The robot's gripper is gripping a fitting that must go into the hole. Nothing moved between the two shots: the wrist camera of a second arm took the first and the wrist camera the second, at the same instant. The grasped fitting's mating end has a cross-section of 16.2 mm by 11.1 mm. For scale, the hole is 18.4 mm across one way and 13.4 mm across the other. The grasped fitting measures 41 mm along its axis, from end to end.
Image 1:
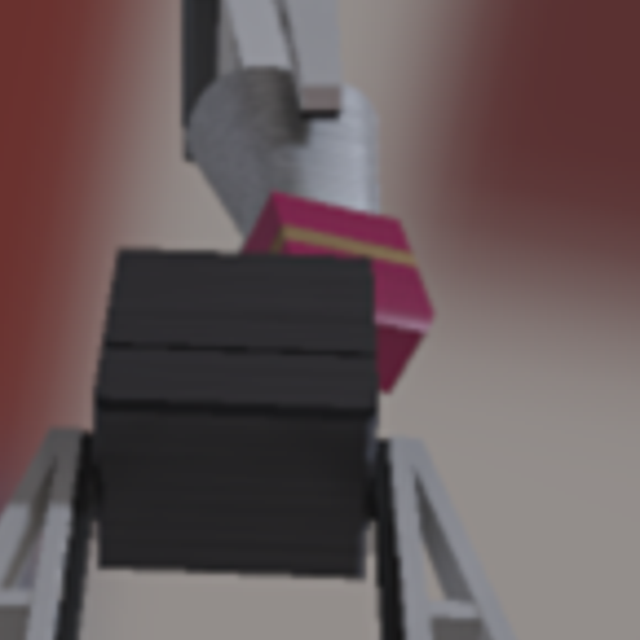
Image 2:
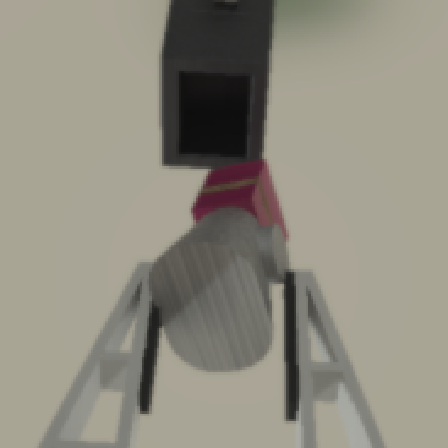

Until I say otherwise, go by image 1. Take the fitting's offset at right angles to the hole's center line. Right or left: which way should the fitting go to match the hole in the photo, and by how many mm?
Left, 11.4 mm
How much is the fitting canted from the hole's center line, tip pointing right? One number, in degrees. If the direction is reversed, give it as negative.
11.6
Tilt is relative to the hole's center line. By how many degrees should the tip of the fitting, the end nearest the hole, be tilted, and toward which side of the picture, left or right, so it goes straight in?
11.6° to the left
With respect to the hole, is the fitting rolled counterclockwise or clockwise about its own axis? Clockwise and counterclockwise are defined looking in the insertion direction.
counterclockwise
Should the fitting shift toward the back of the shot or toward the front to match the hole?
Toward the front
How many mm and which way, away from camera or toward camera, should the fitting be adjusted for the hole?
8.4 mm toward the camera.
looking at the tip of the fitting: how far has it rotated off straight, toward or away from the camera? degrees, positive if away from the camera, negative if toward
+8.5°
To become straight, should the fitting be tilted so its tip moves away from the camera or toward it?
It should be tilted so its tip moves toward the camera.
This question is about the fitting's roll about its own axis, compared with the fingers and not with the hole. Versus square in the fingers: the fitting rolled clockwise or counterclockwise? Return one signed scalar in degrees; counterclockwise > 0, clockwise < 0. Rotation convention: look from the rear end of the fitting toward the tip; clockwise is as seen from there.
19.5
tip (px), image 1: [352, 352]
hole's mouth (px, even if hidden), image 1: [242, 334]
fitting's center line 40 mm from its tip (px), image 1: [283, 135]
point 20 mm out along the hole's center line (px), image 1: [248, 233]
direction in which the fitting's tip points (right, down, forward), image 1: [0.16, 0.69, -0.70]
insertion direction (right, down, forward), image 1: [-0.04, 0.59, -0.81]
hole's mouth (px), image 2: [213, 117]
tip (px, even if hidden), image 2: [251, 198]
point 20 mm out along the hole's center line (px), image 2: [207, 181]
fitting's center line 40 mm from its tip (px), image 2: [211, 307]
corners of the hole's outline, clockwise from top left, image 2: [178, 72], [251, 77], [246, 159], [177, 155]
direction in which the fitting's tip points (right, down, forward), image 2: [0.17, -0.50, 0.85]
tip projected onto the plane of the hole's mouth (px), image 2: [252, 169]
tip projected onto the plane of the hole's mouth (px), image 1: [353, 402]
